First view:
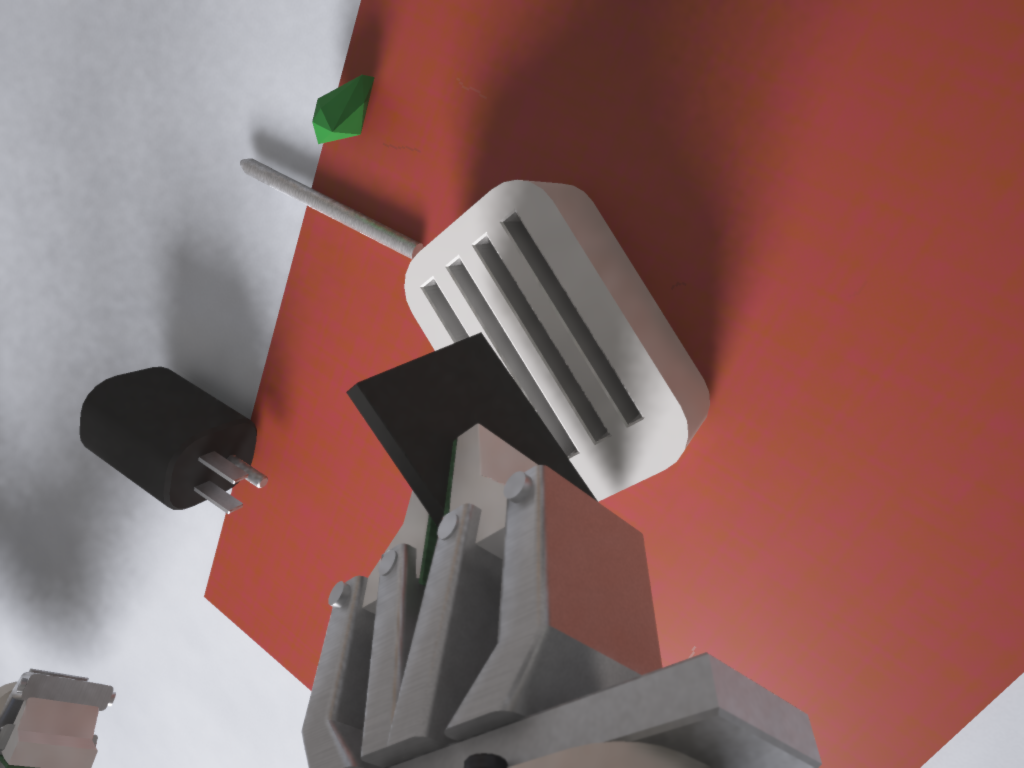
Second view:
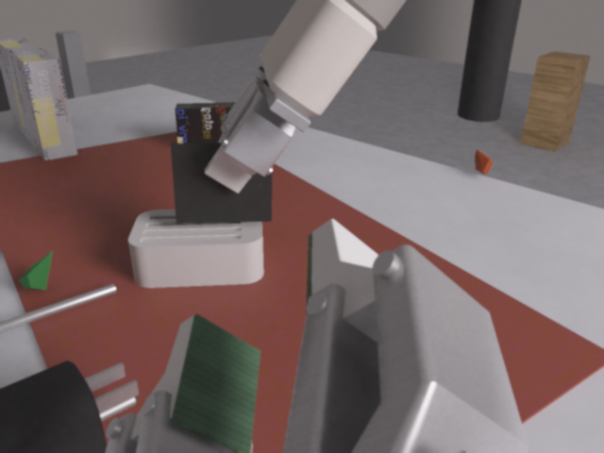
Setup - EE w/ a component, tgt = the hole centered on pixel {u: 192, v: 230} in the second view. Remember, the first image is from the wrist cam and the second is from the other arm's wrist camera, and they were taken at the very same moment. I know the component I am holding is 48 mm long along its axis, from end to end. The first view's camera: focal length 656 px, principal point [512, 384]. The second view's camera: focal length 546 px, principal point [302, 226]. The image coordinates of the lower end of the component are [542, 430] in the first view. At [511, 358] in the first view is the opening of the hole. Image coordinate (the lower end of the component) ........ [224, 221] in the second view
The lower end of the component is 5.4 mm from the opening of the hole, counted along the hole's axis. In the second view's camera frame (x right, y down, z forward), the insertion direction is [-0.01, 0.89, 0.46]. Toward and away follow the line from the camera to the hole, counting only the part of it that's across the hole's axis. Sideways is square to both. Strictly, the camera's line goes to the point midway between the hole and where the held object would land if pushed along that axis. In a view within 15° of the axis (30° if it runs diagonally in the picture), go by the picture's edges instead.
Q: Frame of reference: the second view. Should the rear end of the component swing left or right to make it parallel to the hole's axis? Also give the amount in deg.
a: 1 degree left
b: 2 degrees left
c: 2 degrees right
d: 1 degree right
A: b

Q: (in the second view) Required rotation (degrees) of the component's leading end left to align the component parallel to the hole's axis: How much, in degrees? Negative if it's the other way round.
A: -2

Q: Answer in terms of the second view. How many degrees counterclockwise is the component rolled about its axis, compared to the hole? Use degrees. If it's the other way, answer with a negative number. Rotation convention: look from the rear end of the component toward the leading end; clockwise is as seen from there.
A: 3
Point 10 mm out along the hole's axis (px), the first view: [492, 366]
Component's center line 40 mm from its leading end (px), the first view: [460, 499]
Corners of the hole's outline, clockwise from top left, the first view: [447, 266], [458, 257], [577, 452], [564, 458]
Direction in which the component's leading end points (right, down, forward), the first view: [0.42, -0.26, 0.87]
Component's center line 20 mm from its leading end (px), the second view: [223, 189]
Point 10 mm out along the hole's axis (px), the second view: [191, 215]
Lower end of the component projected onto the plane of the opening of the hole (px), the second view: [224, 229]
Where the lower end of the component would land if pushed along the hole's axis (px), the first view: [551, 424]
